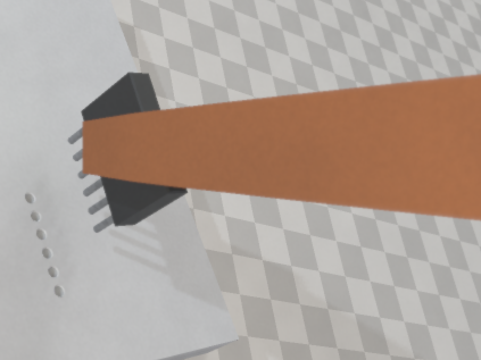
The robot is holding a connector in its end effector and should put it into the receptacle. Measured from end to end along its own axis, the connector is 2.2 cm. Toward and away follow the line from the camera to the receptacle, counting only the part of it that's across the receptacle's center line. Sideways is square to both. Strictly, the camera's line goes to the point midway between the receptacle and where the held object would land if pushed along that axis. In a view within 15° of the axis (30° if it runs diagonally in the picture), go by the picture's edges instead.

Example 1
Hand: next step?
Move the connector 0.44 cm down in the image and 1.24 cm towards the camera. Then guide it straight in.
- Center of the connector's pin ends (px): (83, 184)
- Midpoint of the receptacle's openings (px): (44, 243)
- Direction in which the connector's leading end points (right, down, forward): [-0.56, 0.43, 0.71]
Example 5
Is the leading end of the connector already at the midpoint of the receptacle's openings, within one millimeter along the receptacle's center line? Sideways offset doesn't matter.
No
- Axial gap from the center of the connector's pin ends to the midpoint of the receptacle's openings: 0.38 cm
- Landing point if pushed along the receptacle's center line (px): (71, 193)
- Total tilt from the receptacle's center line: 2 degrees
